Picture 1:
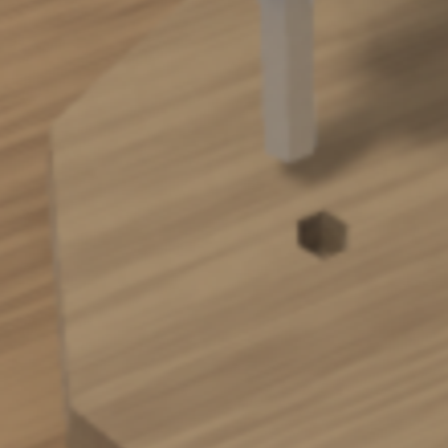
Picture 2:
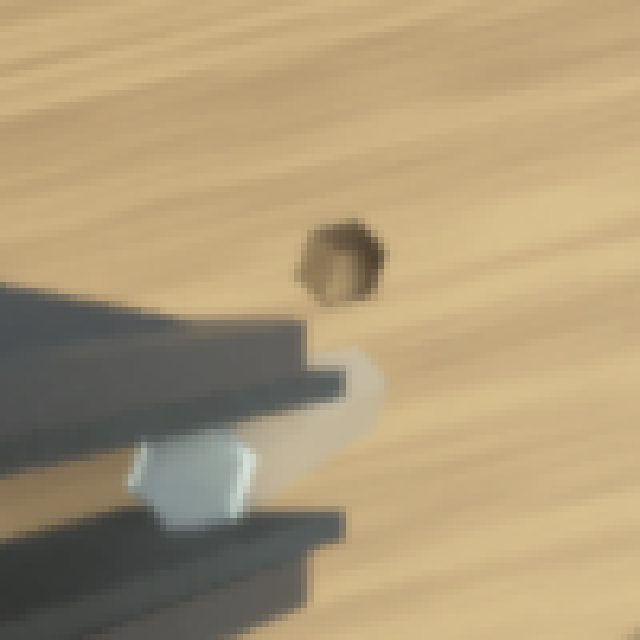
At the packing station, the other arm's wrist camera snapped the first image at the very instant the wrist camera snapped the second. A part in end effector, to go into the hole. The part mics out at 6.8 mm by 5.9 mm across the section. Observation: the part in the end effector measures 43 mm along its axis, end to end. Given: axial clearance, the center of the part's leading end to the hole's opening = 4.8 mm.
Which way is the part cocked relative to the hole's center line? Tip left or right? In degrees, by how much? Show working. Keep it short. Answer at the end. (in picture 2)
Tip at [343, 391]
30 mm back along its center line: [247, 443]
If it were straight, that would be at [210, 310]
The difference has a component of 41.6 px right
At about 16.97 px/mm, that's 41.6 / 16.97 = 2.5 mm
Its rear end leans asin(2.5 / 30) = 5° that way, so its tip points left
Final answer: Left, 5°
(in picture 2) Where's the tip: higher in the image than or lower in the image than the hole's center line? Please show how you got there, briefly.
Tip at [343, 391], hole at [341, 263]
Gap along the axis ≈ 4.8 mm
Pushed straight in, it lands at [360, 402]
Its miss has a component of 139.1 px down in the image
Scale that way ≈ 13.6 px/mm
Offset = 139.1 / 13.6 = 10.2 mm
Final answer: Lower
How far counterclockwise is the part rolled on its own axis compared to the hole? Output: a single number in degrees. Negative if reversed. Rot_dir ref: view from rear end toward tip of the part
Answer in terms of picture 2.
-1
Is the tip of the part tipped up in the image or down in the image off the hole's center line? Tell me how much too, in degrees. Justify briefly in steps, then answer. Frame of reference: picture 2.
Tip at [343, 391]
30 mm back along its center line: [247, 443]
If it were straight, that would be at [210, 310]
The difference has a component of 130.3 px down in the image
At about 17.02 px/mm, that's 130.3 / 17.02 = 7.7 mm
Its rear end leans asin(7.7 / 30) = 15° that way, so its tip points up in the image
Final answer: Up, 15°
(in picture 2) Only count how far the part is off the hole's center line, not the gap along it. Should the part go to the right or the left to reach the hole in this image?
The left
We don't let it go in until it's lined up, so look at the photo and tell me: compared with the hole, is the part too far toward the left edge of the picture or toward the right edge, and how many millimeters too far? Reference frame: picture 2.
Toward the right edge, 2.1 mm
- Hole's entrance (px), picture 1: [323, 234]
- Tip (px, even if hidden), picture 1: [290, 145]
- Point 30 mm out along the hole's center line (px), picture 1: [363, 93]
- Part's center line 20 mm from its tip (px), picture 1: [287, 18]
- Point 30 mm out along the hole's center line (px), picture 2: [214, 162]
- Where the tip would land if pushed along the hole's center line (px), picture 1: [284, 167]
